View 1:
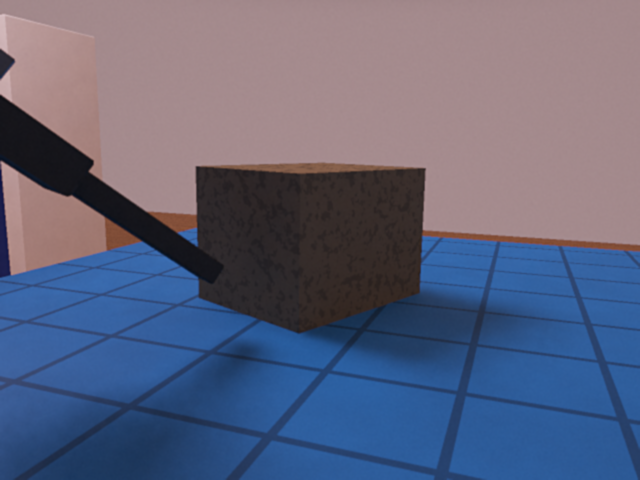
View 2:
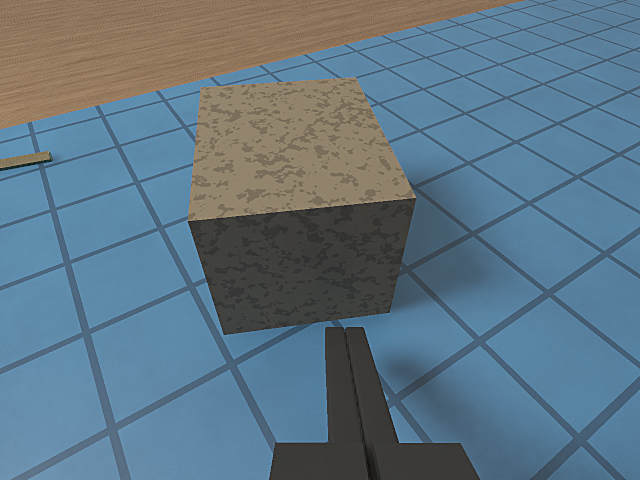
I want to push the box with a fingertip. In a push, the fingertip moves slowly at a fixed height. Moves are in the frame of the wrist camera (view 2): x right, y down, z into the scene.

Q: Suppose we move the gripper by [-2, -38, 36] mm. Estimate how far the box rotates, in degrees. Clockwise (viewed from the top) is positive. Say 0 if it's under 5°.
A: -9

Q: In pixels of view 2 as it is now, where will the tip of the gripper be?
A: [336, 238]

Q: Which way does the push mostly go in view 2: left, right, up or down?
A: up

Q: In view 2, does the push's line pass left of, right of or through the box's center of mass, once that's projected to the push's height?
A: Right of it
